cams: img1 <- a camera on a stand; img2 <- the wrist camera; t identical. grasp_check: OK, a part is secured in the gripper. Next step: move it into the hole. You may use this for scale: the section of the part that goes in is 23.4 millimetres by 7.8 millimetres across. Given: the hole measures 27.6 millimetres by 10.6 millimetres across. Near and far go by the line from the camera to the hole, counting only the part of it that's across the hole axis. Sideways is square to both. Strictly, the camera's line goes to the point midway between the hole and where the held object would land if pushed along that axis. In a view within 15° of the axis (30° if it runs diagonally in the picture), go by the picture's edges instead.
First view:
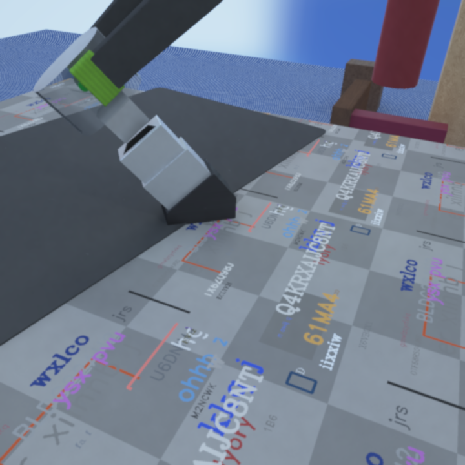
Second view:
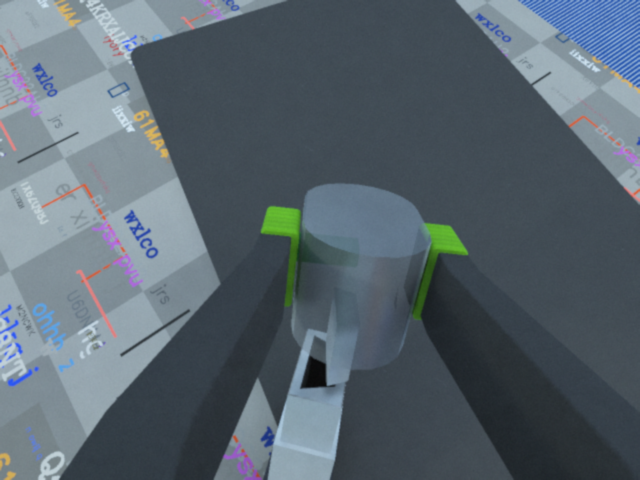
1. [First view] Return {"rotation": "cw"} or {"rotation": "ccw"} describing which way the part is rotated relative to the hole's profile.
{"rotation": "ccw"}
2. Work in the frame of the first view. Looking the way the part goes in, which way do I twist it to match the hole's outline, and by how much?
Clockwise, 9°
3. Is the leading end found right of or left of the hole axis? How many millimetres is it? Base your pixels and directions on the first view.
right, 2 mm
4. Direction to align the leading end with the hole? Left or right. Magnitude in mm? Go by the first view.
left, 2 mm
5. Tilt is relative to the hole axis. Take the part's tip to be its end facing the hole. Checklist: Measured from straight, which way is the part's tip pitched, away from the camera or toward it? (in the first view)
The tip is pitched 2° away from the camera.
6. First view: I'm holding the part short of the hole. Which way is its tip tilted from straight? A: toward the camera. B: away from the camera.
B
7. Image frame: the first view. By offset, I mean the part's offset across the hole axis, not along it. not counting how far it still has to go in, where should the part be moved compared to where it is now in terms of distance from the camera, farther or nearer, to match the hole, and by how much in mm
nearer, 5 mm
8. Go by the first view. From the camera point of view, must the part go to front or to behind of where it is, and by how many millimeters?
To front, 5 mm
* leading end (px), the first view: (136, 130)
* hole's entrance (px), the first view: (138, 137)
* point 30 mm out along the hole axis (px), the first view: (105, 105)
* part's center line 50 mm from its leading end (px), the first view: (80, 74)
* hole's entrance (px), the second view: (323, 363)
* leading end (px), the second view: (336, 364)
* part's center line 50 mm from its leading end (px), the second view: (357, 248)
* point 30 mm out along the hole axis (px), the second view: (336, 300)
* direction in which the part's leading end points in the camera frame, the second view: [-0.12, 0.88, 0.45]
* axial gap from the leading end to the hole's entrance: 3 mm
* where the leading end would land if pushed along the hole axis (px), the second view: (334, 369)
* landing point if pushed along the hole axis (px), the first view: (139, 133)
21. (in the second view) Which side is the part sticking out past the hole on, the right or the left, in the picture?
right
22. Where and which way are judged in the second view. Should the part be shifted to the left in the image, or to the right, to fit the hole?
It should be shifted to the left.
